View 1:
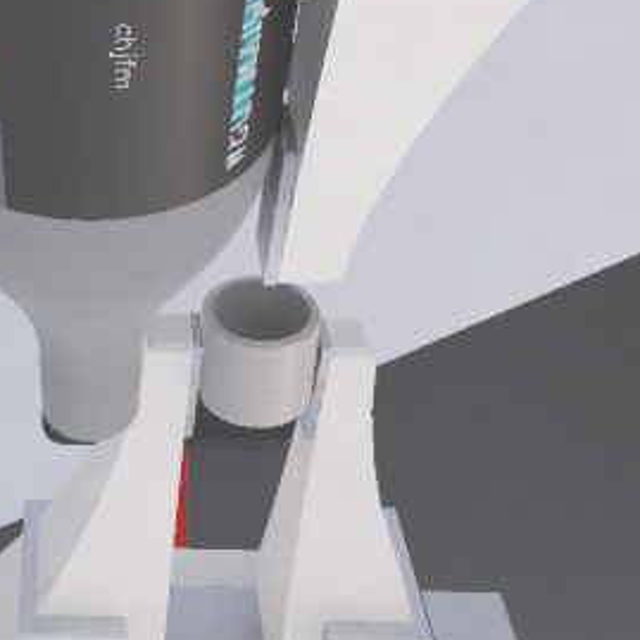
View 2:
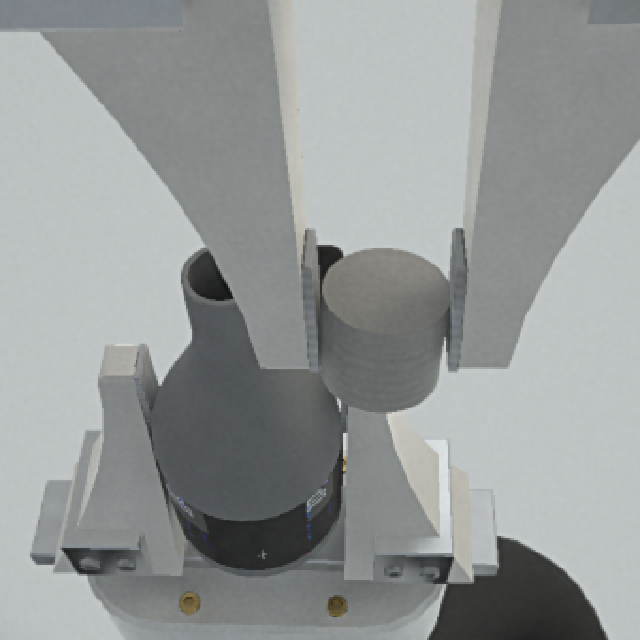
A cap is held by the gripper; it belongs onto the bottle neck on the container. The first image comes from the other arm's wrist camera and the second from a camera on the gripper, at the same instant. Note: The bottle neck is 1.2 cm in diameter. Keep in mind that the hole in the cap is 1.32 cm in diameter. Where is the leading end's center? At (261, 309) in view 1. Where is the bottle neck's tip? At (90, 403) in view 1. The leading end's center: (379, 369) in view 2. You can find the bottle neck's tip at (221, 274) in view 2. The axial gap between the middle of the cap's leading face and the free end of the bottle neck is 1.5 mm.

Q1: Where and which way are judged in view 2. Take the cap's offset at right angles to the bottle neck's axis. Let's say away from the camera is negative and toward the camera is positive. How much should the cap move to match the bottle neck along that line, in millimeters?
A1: -19.2 mm

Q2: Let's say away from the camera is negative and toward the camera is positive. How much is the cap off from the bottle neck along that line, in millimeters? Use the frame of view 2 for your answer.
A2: +19.2 mm

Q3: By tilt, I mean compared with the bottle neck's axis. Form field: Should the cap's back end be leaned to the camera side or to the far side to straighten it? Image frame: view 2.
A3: The back end should be leaned 10° to the camera side.

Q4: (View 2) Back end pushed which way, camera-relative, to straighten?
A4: Toward the camera.

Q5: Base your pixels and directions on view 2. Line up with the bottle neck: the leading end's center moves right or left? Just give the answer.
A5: Left

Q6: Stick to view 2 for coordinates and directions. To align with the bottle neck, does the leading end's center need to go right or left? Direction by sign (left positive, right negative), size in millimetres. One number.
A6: 21.0

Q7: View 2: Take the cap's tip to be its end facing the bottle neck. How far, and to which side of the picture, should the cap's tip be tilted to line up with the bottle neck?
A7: 2° to the right

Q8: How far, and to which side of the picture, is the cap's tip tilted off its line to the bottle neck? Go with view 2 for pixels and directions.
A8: 2° to the left
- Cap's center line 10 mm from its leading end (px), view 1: (256, 366)
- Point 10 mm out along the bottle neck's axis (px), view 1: (90, 449)
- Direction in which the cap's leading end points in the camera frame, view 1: [-0.02, -0.79, -0.61]
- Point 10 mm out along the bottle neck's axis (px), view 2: (213, 227)
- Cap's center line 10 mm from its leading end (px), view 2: (384, 314)
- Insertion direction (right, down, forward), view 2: [-0.02, 0.55, 0.84]
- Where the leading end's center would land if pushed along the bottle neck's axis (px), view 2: (379, 375)
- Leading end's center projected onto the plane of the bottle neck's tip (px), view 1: (262, 302)
